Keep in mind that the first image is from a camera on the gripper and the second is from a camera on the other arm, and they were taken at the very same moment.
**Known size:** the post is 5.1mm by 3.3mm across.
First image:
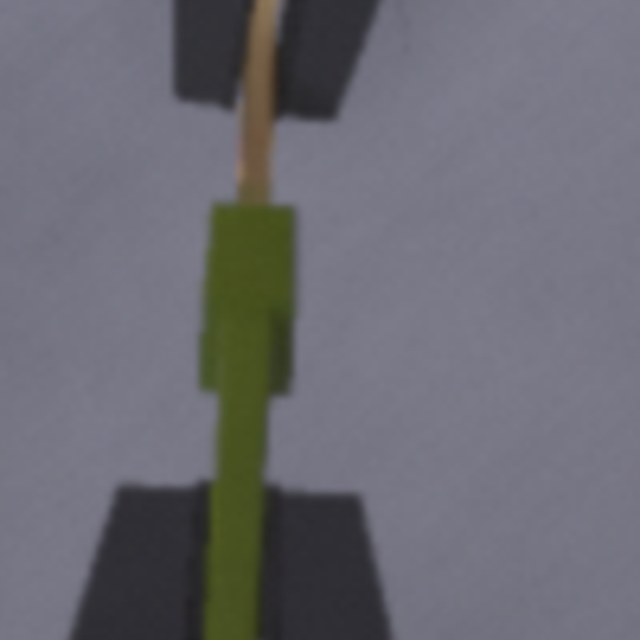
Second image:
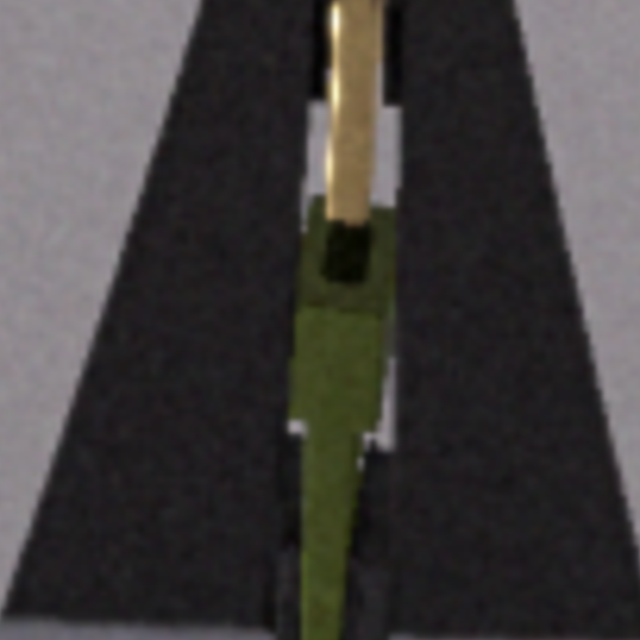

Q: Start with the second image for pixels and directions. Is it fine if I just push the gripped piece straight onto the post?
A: Yes. It's lined up and straight, so guide it straight on.
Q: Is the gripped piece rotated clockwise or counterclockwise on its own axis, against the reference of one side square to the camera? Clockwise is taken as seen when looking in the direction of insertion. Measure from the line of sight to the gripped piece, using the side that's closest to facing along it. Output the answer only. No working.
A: Counterclockwise
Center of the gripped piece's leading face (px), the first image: (252, 247)
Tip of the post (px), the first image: (254, 204)
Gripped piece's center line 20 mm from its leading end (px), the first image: (244, 401)
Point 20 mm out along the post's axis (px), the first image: (248, 347)
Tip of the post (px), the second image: (350, 192)
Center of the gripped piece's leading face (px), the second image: (347, 251)
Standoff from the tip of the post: 6.6 mm
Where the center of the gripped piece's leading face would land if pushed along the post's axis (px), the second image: (350, 192)
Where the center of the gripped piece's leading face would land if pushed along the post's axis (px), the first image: (254, 204)
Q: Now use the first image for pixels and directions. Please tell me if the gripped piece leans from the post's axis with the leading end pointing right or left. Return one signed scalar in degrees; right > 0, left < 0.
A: 1
